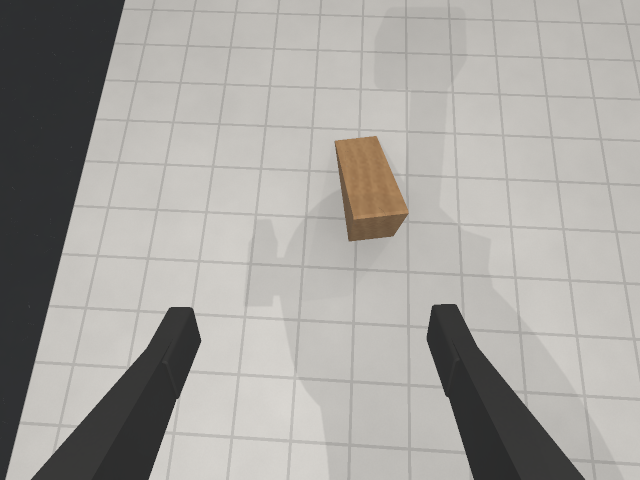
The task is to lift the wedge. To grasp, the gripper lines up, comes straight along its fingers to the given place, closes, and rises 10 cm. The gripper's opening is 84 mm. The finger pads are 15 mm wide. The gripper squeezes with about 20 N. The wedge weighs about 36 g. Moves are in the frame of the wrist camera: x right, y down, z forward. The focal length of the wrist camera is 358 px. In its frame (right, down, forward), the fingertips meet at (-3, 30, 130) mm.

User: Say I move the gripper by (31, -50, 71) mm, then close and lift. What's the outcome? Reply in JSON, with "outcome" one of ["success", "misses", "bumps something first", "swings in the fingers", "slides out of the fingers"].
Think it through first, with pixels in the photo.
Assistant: Open fingertips: (296, 206) and (446, 204)
Their height above the table: 47 mm
Way in: clear.
The fingers overlap it by 6 mm from their tips.
Width at the pads: 30 mm
Once gripped, the pads press on it head-on.
Weight: about 36 g
Center of mass: (367, 193)
The pads can hold that.
Answer: {"outcome": "success"}

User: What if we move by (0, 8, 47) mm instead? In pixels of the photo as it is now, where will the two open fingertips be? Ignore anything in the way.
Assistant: (230, 318) and (399, 316)

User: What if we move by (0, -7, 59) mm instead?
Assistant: (235, 284) and (394, 282)
